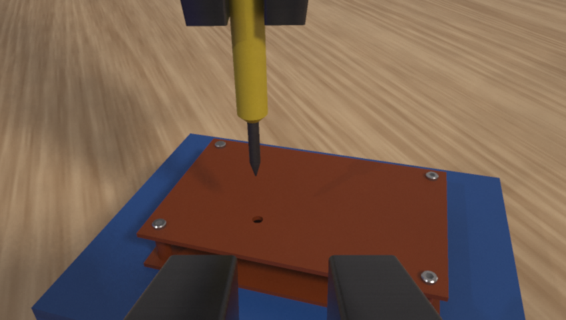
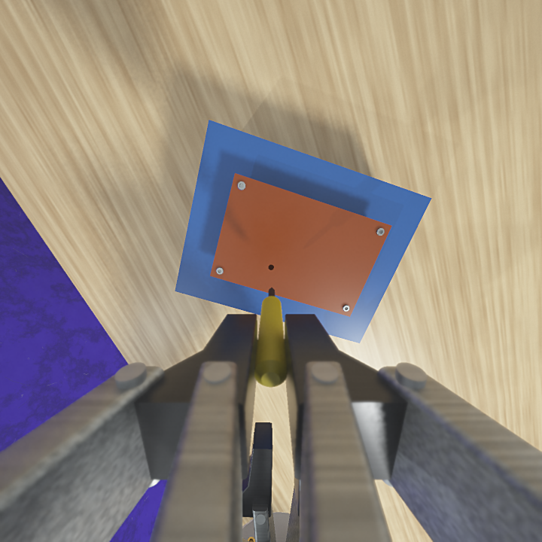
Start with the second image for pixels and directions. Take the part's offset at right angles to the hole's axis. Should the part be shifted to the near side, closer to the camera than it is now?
Yes

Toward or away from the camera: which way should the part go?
Toward the camera

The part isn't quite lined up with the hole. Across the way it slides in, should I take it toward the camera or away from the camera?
toward
